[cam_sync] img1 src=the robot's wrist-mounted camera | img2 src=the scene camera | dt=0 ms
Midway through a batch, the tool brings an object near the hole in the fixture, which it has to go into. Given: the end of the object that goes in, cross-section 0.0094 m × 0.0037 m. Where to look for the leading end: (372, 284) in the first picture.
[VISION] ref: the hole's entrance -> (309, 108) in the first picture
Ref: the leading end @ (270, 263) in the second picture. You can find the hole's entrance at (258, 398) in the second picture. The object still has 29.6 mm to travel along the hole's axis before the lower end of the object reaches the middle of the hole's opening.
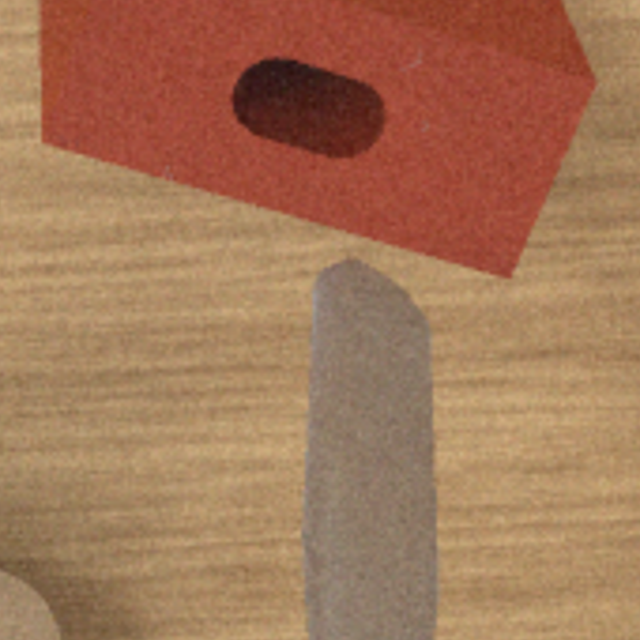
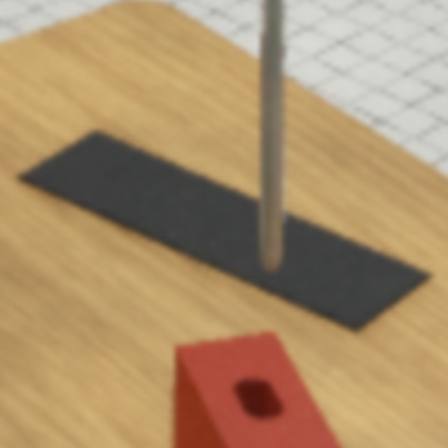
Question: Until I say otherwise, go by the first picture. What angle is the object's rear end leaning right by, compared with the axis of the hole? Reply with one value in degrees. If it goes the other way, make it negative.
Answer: -6

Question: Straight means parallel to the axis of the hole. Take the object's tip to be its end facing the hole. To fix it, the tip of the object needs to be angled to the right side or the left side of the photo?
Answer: It needs to be angled to the left side.

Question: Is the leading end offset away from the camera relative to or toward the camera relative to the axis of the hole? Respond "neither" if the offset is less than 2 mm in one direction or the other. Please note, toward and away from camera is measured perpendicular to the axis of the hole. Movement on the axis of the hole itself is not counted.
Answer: neither

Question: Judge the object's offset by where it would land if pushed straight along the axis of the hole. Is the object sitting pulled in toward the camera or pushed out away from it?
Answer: Pushed out away from the camera, 1 mm.

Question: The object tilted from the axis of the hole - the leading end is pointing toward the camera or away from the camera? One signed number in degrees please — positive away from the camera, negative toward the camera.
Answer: 3

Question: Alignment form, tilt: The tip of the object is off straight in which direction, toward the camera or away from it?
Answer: The tip is off straight by 3° away from the camera.

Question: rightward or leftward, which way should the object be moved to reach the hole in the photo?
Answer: leftward

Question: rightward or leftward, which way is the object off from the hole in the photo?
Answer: rightward

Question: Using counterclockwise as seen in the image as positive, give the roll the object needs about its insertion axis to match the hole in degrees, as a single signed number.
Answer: 15

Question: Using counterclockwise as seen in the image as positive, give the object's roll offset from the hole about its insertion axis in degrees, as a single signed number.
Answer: -15
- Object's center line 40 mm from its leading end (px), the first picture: (370, 573)
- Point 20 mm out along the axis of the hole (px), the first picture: (333, 217)
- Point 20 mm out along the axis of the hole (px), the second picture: (264, 304)
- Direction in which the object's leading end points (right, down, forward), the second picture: [0.04, 0.83, 0.55]
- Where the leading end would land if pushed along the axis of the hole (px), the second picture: (261, 405)
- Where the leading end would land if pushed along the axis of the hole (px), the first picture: (332, 115)

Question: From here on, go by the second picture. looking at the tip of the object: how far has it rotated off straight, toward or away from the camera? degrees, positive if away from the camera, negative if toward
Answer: -6°
